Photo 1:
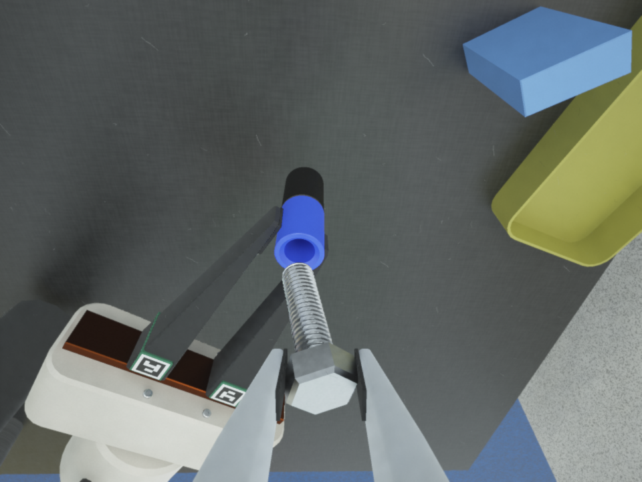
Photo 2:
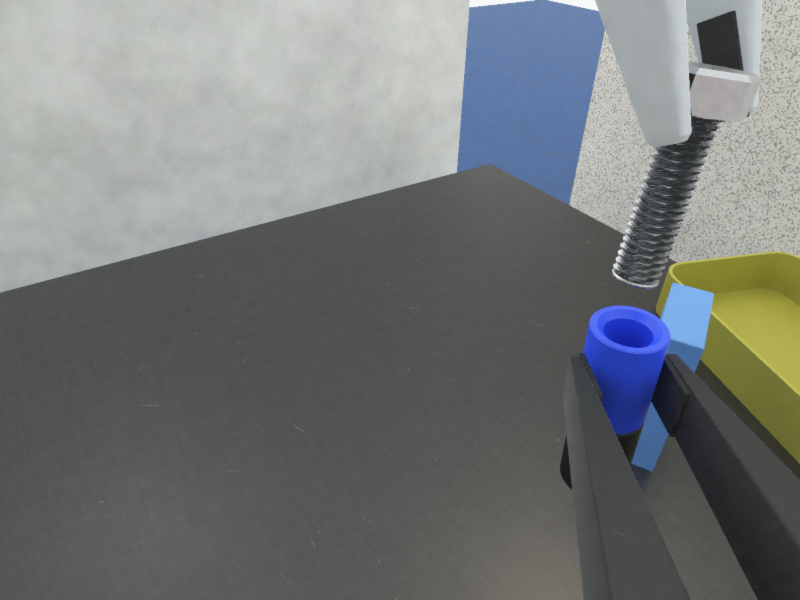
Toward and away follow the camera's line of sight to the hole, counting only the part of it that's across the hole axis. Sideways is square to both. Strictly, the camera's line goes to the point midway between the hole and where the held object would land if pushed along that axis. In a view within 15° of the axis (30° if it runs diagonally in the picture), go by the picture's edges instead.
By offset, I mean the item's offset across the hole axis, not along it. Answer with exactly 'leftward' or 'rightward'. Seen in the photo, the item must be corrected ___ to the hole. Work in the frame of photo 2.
rightward
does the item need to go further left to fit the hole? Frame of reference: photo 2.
no
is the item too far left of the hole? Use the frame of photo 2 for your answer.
yes
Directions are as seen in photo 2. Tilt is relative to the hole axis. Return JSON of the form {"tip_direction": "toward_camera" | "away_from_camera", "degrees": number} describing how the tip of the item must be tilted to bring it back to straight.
{"tip_direction": "away_from_camera", "degrees": 9.8}
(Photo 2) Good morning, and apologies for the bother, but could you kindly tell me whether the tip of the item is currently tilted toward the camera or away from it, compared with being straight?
Toward
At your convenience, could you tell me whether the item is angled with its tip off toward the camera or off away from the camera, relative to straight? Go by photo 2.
Toward
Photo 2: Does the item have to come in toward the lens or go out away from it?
in
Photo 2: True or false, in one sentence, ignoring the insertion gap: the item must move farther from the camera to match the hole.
False, it must not move farther from the camera.
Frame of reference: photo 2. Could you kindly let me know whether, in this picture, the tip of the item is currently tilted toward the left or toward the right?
The tip is tilted toward the left.
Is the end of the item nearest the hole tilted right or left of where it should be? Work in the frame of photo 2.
left
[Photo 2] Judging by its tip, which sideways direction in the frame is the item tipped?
Left
